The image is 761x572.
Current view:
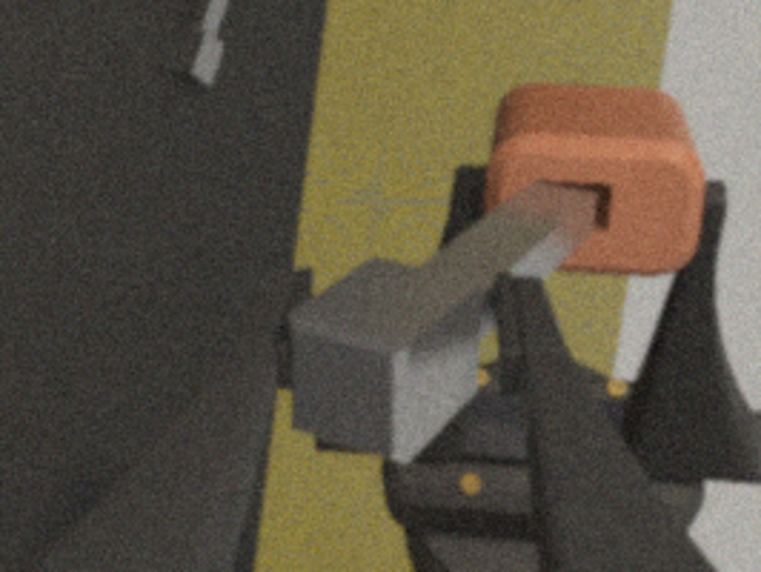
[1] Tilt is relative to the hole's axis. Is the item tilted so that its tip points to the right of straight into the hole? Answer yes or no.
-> yes
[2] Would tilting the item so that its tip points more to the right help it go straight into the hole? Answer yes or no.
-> no
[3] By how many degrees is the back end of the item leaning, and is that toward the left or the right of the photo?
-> 22°, toward the left.
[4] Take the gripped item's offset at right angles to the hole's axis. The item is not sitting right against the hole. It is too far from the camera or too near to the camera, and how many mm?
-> Too near to the camera, by 1.0 mm.
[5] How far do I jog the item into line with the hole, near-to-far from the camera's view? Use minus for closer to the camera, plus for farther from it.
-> +1.0 mm
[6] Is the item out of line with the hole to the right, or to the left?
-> left
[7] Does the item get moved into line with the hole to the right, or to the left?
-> right
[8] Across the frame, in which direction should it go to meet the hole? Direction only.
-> right
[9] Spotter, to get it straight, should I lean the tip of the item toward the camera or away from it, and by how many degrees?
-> Toward the camera, 3°
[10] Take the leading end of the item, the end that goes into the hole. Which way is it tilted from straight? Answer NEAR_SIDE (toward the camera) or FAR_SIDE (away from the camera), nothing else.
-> FAR_SIDE
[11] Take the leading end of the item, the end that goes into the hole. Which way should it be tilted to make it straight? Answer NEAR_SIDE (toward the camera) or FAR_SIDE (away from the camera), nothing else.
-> NEAR_SIDE
